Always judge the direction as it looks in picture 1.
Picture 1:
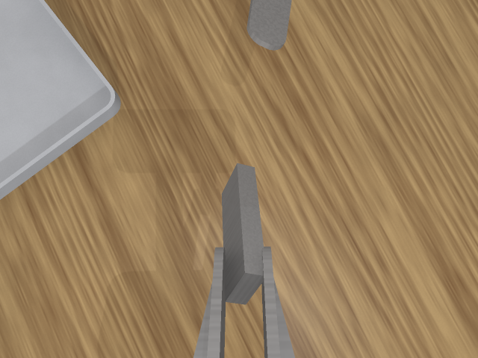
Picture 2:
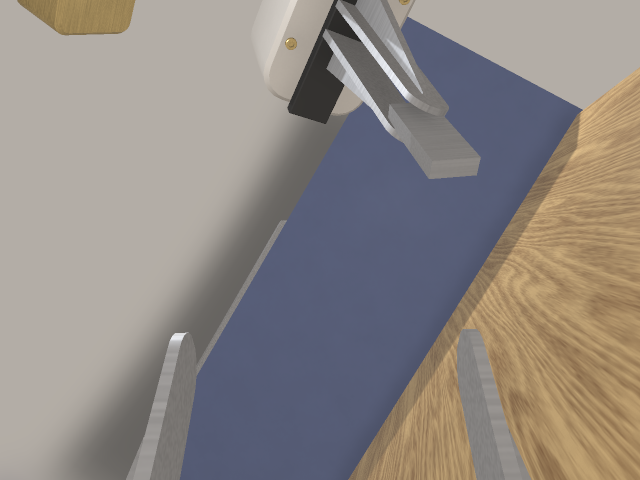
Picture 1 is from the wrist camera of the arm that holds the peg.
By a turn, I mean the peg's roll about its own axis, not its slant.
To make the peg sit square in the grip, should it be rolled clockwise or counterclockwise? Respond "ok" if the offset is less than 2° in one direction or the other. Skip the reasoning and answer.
counterclockwise
